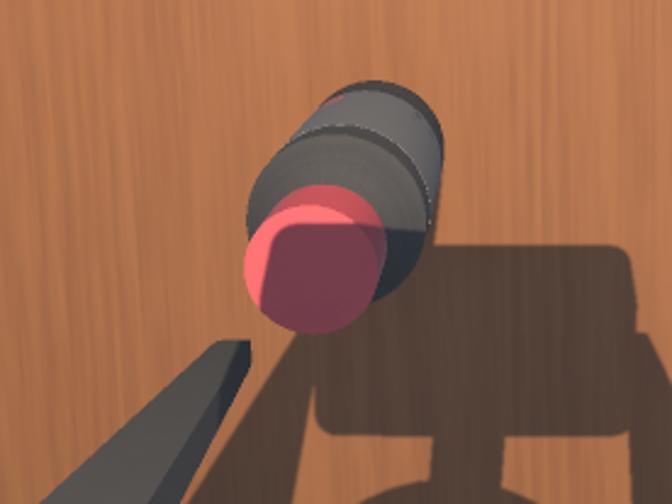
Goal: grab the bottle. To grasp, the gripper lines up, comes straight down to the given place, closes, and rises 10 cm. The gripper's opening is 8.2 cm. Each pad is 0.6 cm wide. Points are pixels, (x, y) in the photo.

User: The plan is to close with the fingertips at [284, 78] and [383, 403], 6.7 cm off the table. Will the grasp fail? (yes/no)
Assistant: no
